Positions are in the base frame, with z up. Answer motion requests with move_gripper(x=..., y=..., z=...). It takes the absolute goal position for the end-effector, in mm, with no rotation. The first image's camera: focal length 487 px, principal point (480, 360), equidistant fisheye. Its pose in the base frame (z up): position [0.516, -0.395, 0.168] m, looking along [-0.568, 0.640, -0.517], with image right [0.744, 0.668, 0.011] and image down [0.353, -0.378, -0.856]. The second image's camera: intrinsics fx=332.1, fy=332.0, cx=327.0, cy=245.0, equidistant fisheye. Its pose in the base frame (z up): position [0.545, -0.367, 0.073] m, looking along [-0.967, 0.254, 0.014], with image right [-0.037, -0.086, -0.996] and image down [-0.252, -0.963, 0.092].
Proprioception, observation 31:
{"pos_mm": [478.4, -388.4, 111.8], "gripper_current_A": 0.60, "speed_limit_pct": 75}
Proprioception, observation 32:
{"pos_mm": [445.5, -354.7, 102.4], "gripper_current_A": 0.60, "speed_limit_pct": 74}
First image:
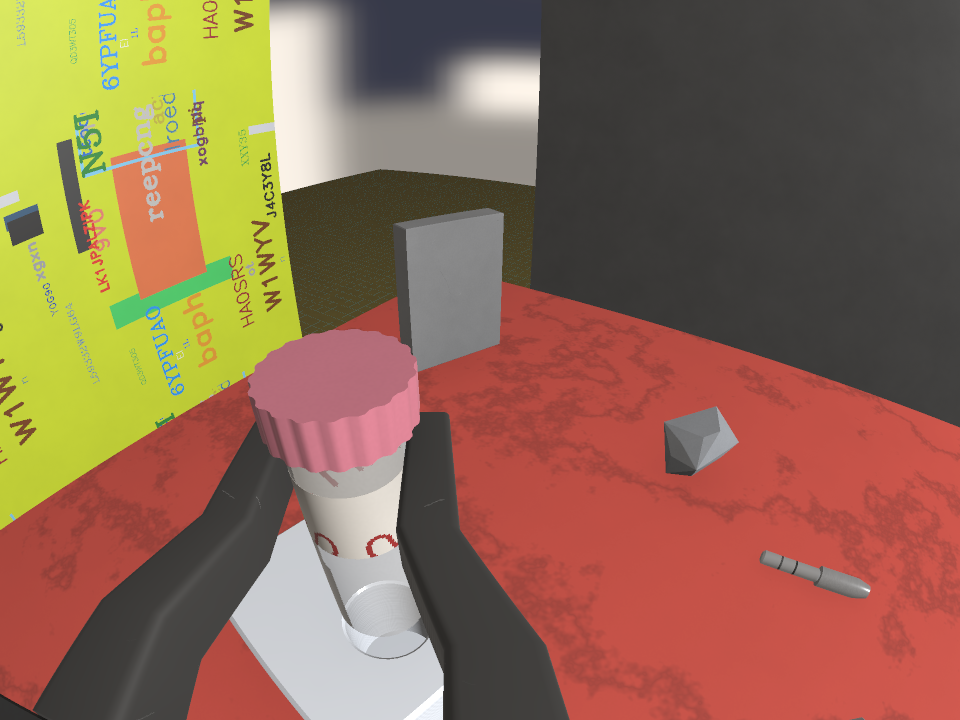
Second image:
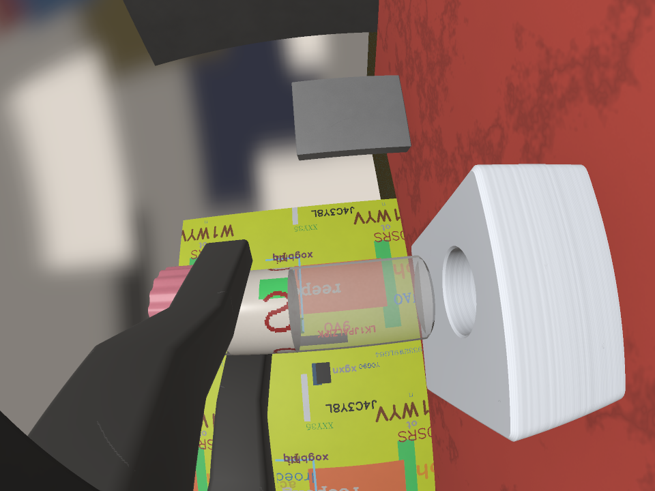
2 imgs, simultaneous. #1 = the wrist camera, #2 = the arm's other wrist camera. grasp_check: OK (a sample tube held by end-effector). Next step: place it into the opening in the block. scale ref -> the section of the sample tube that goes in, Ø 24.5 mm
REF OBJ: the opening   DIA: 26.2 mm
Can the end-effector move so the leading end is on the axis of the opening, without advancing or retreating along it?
move_gripper(x=445.4, y=-354.6, z=102.4)

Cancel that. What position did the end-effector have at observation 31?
[478.4, -388.4, 111.8]
